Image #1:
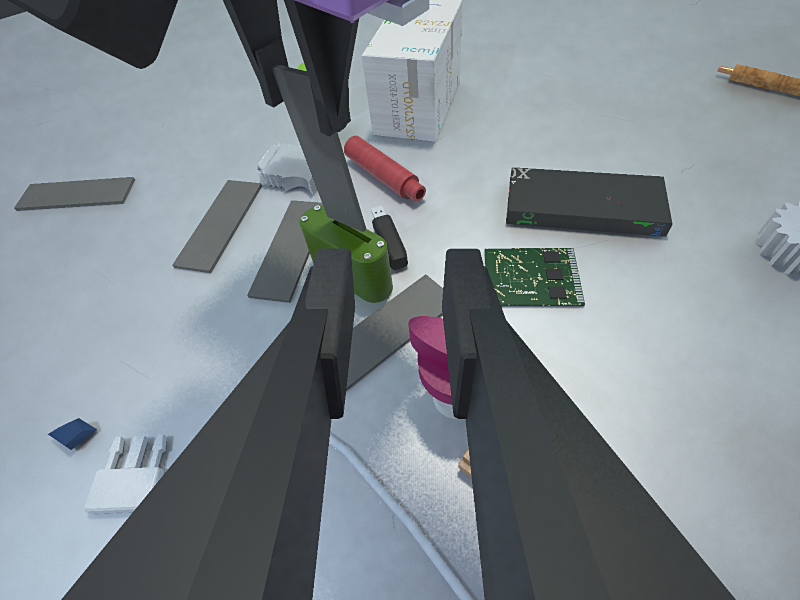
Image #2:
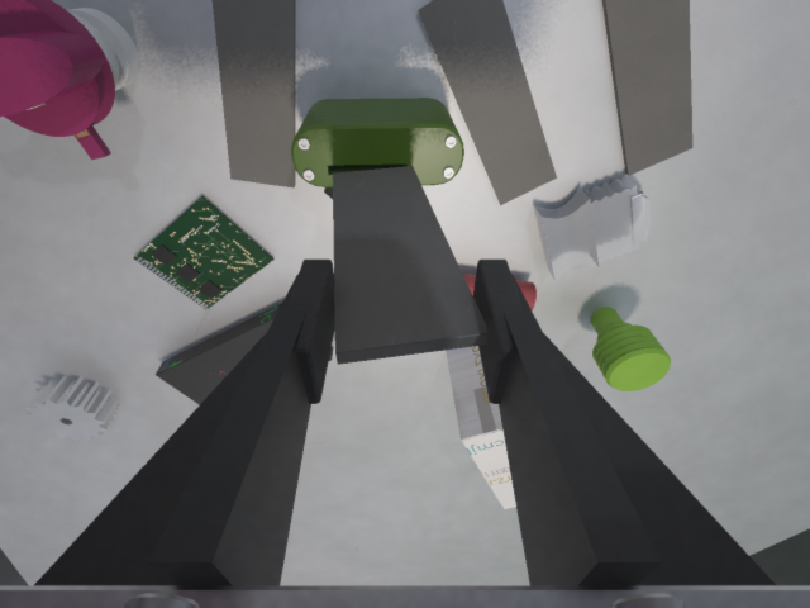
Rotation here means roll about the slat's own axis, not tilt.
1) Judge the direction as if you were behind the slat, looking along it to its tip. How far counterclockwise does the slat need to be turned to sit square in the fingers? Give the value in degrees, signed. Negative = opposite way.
-2
